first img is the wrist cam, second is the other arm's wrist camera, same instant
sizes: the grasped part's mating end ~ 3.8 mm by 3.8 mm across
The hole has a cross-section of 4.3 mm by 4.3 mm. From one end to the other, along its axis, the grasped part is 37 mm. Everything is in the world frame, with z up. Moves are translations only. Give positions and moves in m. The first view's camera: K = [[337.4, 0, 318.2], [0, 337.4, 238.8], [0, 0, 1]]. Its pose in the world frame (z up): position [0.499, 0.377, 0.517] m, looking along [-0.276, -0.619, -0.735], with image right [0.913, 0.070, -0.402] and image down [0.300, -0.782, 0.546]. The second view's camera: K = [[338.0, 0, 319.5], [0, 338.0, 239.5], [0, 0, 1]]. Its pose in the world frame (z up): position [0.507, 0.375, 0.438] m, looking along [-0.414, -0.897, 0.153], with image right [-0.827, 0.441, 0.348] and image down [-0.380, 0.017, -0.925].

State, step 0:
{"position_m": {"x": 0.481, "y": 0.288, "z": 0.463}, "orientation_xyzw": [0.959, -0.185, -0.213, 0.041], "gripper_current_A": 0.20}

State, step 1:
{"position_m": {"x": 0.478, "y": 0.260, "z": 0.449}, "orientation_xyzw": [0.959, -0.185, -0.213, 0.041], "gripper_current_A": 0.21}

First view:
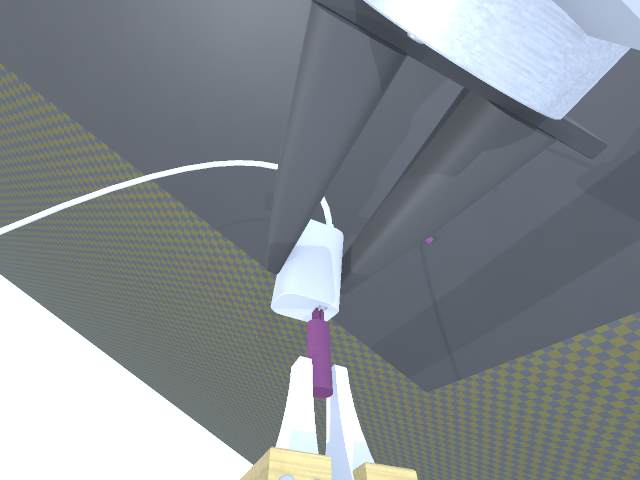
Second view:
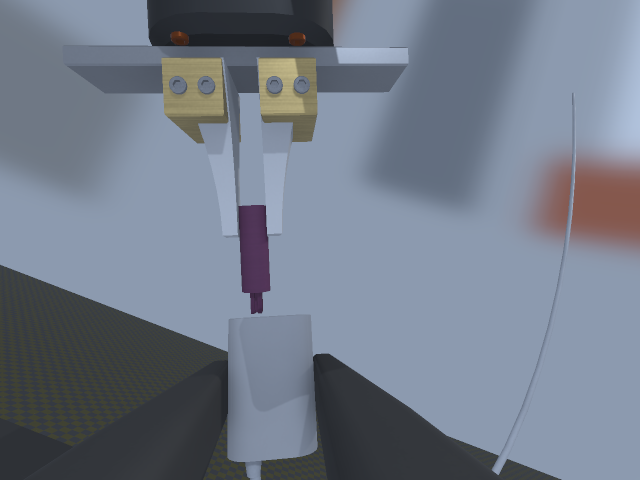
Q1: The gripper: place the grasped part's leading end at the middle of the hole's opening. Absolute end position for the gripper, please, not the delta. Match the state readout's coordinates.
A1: {"x": 0.479, "y": 0.260, "z": 0.447}
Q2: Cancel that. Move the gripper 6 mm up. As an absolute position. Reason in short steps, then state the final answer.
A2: Now at {"x": 0.478, "y": 0.260, "z": 0.449}
Move by {"x": 0.000, "y": 0.000, "z": 0.006}
x: 0.478 + 0.000 = 0.478
y: 0.260 + 0.000 = 0.260
z: 0.449 + 0.006 = 0.455
Final answer: {"x": 0.478, "y": 0.260, "z": 0.455}
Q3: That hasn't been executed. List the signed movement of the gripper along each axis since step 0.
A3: {"x": -0.003, "y": -0.028, "z": -0.014}
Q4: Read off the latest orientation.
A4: [0.959, -0.185, -0.213, 0.041]
